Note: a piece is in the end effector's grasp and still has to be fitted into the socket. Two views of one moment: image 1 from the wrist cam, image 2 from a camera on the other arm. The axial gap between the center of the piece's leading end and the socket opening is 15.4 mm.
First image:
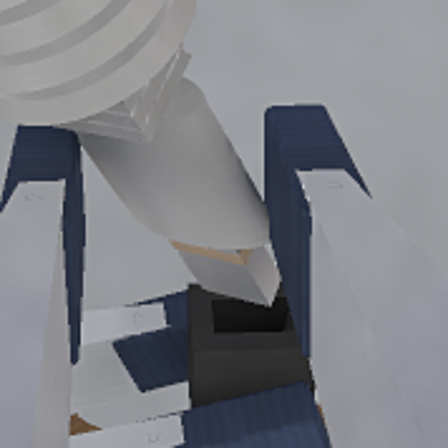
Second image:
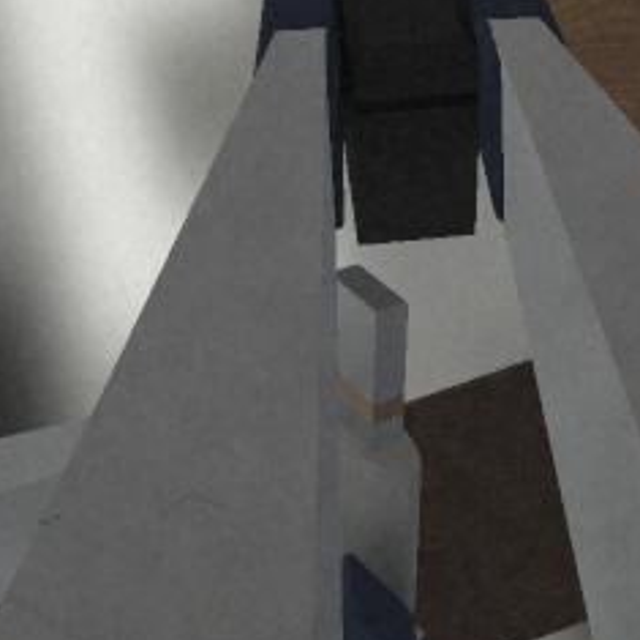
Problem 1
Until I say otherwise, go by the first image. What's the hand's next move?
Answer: Tilt the piece's rear end 18.7° right and 8.6° away from the camera, pivoting on its leading end. Twist it 28.3° counterclockwise, as seen from its rear end. Move the piece 0.2 cm right and 0.5 cm away from the camera. Then push it straight in.

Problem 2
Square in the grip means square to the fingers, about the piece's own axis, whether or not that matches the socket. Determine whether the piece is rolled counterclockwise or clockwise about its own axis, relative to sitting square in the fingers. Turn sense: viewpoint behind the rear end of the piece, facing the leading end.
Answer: clockwise
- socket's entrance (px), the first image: (252, 315)
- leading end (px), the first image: (243, 284)
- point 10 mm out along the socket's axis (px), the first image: (254, 276)
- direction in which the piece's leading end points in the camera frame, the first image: [0.40, 0.61, 0.68]
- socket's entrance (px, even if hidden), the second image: (404, 178)
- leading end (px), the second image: (366, 287)
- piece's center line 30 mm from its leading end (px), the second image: (359, 500)
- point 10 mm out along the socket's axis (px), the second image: (404, 237)
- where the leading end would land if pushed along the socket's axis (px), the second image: (364, 198)
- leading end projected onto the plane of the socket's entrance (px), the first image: (239, 344)
